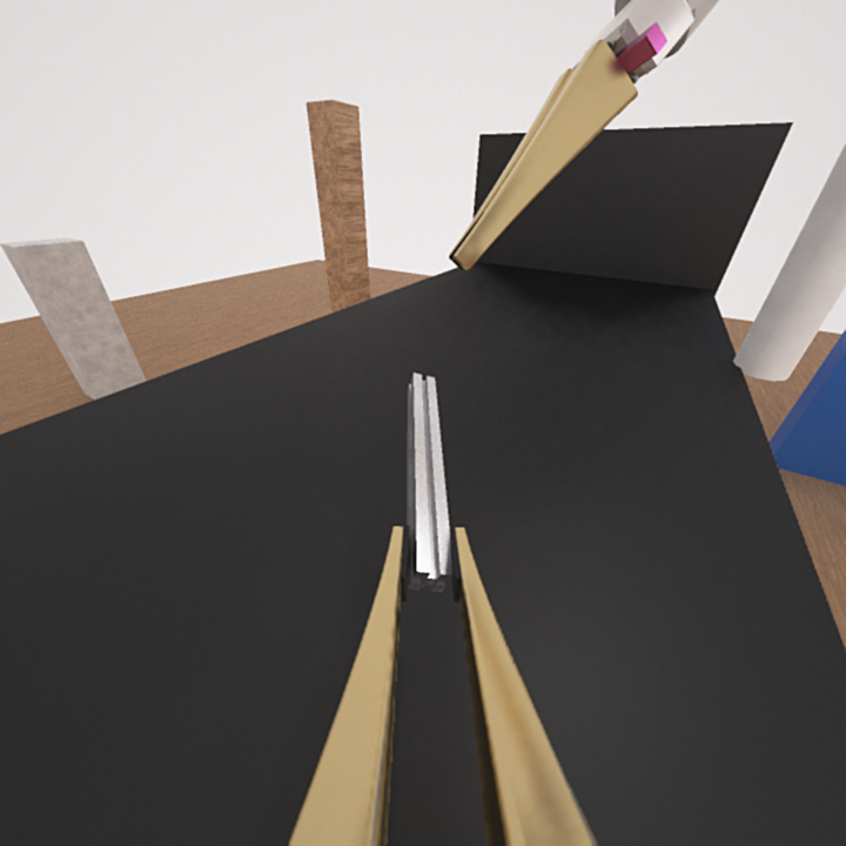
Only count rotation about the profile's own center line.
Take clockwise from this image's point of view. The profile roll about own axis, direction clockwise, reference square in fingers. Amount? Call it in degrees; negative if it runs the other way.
+16
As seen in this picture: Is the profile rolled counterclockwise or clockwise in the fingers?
Clockwise
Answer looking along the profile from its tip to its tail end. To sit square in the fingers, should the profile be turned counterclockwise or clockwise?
Clockwise
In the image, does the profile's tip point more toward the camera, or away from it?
Away
